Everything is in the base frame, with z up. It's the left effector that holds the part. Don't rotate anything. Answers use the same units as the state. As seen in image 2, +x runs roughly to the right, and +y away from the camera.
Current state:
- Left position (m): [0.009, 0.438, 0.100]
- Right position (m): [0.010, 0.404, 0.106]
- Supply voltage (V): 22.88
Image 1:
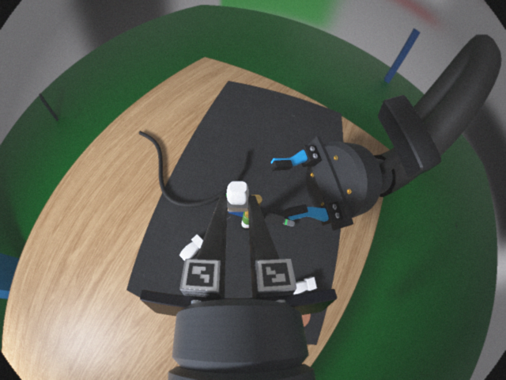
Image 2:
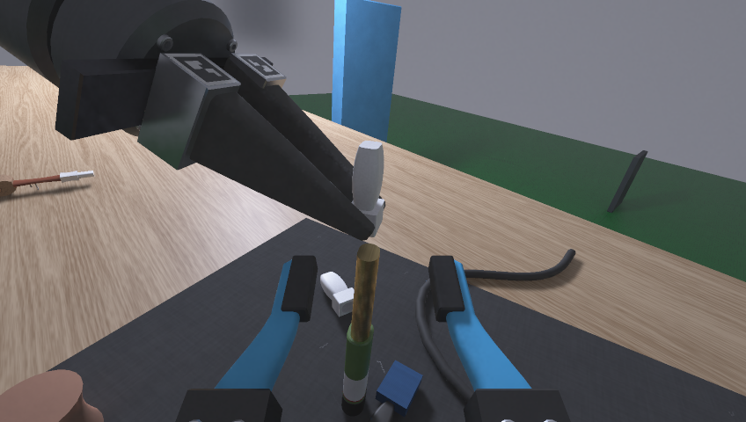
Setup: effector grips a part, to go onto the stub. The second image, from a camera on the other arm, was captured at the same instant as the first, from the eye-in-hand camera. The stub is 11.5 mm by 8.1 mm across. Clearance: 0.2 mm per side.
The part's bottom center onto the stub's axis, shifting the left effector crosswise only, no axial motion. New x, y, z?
[0.012, 0.423, 0.100]
